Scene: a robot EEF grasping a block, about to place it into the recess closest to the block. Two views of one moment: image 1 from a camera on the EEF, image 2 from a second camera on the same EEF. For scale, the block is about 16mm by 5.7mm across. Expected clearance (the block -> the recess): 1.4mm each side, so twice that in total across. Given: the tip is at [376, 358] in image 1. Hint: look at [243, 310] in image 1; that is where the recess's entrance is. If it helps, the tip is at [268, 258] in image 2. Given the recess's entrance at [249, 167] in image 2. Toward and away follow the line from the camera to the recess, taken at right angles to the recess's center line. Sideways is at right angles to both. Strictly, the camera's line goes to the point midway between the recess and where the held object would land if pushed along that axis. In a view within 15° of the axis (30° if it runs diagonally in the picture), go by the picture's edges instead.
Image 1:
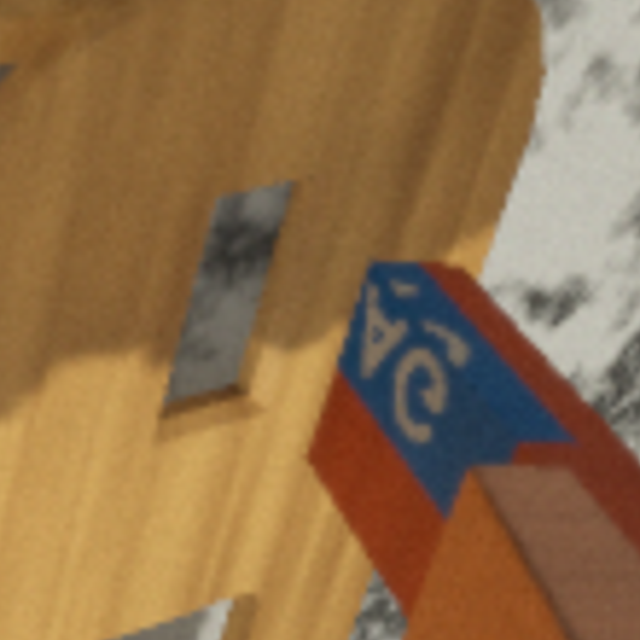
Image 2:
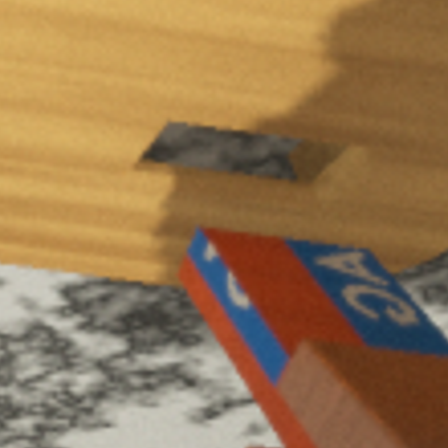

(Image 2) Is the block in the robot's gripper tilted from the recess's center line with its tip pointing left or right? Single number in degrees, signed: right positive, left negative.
-13
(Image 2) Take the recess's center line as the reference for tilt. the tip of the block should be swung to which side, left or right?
right
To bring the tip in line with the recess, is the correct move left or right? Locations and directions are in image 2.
right
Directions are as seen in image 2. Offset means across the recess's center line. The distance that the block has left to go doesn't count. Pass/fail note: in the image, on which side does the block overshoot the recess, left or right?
Left
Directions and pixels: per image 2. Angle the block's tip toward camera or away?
toward
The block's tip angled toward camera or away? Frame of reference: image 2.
away
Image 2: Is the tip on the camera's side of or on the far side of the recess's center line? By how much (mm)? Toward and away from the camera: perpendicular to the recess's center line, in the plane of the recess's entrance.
far side, 3.3 mm
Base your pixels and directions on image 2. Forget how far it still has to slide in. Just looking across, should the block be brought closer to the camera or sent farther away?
closer
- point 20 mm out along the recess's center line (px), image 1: [510, 527]
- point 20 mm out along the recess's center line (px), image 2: [328, 376]
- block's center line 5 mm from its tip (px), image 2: [297, 296]
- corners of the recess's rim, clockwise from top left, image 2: [173, 128], [371, 155], [319, 203], [132, 178]
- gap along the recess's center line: 7.5 mm
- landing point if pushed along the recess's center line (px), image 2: [242, 187]
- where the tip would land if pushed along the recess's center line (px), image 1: [284, 288]
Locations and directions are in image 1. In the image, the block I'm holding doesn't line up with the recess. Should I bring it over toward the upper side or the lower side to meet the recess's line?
lower
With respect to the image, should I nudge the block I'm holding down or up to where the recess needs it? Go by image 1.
down
